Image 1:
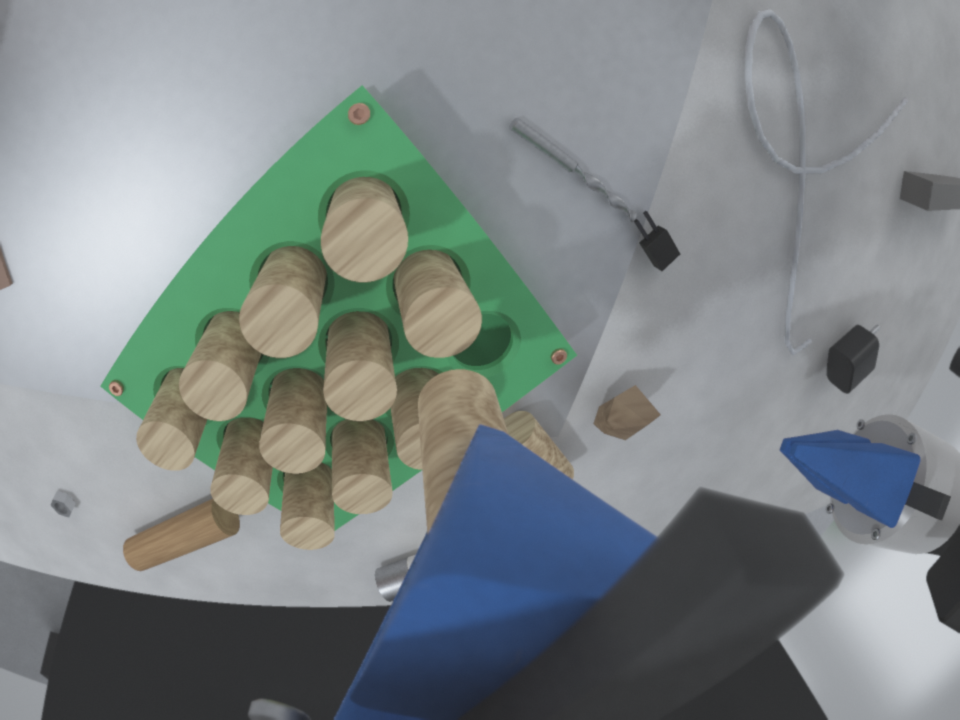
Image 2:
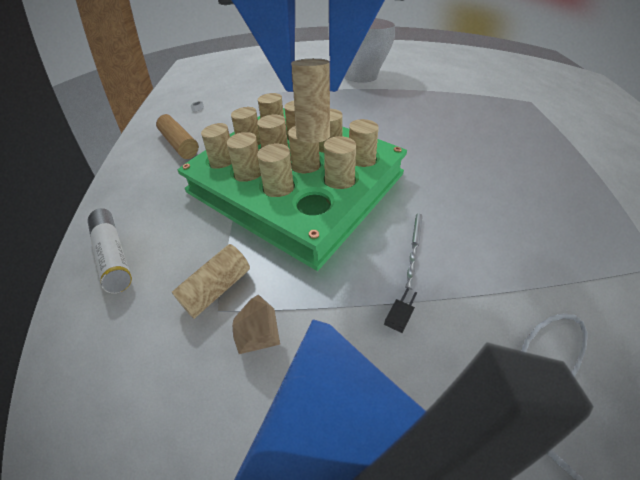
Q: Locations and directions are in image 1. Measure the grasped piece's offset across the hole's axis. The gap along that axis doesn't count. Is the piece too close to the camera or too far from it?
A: Too close
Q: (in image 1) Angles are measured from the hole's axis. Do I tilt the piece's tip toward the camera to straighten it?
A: Yes.
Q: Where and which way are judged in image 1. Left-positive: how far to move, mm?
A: -13.1 mm
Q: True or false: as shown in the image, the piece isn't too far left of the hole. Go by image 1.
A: False
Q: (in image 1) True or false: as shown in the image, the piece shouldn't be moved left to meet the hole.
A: True
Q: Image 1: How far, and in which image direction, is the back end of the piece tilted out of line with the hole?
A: 5° to the left
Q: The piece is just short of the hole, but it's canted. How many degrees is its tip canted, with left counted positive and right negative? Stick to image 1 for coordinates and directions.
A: -5°
